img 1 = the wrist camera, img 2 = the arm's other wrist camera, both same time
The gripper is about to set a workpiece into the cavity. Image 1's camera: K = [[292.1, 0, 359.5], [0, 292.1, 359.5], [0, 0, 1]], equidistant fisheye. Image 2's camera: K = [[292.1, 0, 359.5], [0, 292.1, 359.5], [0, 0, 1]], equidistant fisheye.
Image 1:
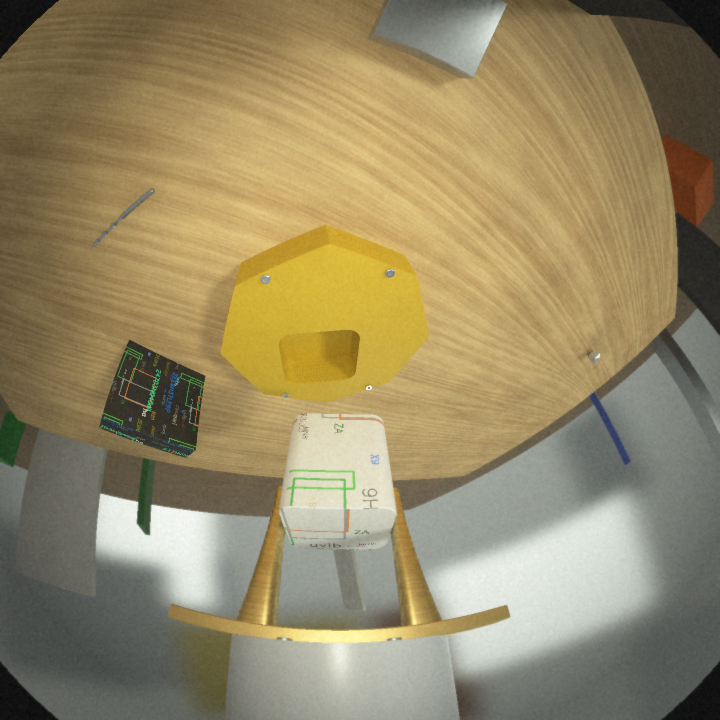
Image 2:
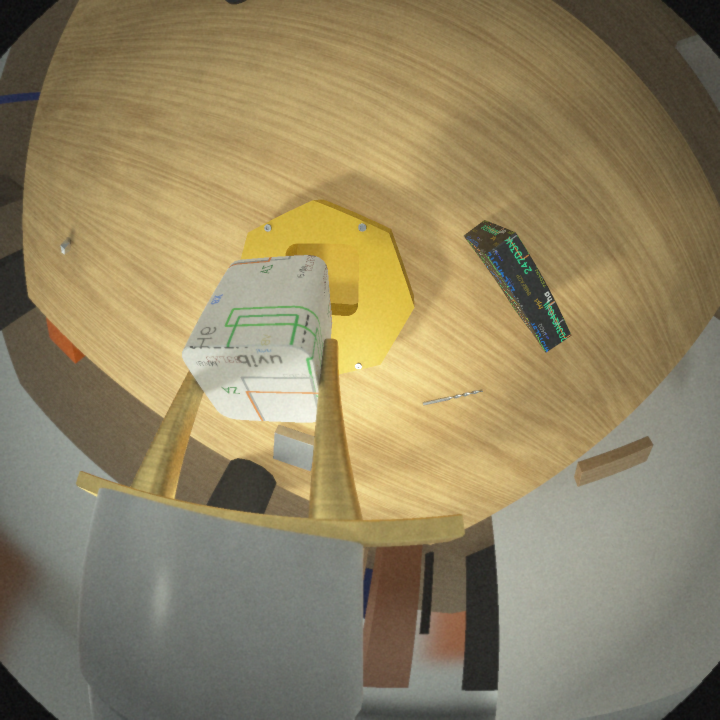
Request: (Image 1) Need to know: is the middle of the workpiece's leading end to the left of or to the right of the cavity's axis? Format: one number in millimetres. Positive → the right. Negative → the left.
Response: 3.1
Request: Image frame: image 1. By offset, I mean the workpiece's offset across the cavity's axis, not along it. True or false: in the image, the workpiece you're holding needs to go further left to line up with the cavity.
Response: True
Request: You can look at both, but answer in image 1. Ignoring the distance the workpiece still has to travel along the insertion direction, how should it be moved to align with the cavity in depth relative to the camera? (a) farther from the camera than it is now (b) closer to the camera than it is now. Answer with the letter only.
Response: b
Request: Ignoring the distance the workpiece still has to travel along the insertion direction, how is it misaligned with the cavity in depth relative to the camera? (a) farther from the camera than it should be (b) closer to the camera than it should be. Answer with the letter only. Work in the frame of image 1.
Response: a
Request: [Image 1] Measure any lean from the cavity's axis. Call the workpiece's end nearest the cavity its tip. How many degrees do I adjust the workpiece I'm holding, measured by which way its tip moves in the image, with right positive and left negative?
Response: -8°
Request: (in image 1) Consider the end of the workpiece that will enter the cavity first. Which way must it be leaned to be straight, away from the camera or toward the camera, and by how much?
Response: Toward the camera, 18°
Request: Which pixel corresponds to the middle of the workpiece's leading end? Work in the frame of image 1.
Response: (338, 444)
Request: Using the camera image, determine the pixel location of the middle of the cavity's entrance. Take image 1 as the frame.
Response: (320, 359)
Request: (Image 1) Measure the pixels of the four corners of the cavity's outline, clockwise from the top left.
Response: (276, 335), (361, 328), (355, 379), (285, 385)
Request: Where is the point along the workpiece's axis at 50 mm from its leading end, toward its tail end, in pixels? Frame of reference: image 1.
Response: (337, 531)
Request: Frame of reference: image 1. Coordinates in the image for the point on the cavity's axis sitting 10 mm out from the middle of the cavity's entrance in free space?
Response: (321, 372)
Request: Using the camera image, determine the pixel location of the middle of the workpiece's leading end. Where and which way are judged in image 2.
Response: (281, 298)
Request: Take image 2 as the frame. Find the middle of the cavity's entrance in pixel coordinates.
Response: (321, 280)
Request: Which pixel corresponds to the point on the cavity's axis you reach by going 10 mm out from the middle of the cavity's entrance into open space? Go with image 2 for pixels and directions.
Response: (316, 285)
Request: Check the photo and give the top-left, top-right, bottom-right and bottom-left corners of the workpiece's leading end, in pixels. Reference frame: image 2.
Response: (224, 261), (326, 253), (333, 333), (249, 334)
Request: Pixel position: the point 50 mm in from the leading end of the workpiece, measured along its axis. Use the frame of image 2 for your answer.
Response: (256, 388)
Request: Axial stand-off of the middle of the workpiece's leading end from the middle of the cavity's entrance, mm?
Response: 53.2 mm
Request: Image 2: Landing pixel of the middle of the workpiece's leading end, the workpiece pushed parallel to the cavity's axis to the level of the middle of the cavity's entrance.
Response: (315, 268)
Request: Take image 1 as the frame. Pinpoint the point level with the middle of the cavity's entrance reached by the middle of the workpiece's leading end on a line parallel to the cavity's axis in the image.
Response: (326, 366)
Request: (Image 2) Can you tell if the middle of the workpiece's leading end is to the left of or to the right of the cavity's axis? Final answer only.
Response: left
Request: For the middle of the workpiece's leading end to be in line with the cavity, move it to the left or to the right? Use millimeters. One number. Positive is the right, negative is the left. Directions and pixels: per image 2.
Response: 3.5
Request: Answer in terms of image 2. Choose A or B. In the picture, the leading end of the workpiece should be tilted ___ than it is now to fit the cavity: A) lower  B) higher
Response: A
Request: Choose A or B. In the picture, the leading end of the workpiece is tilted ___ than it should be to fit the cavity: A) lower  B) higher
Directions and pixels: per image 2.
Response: B
